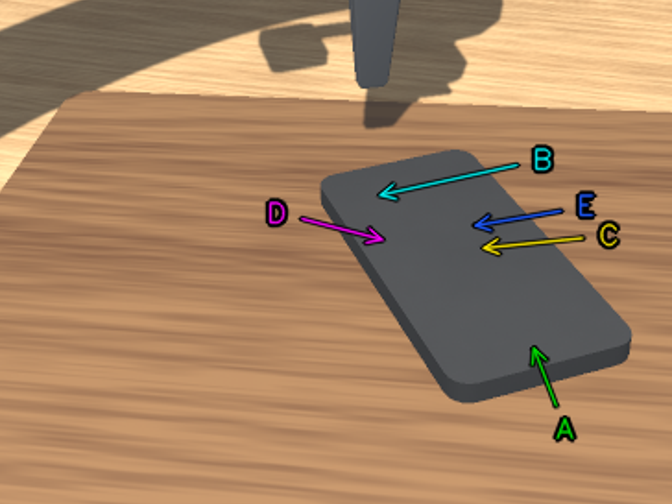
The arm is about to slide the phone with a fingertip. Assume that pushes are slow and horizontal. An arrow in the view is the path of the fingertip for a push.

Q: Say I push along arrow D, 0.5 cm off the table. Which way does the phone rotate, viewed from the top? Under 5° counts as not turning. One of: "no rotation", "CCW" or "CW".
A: CW
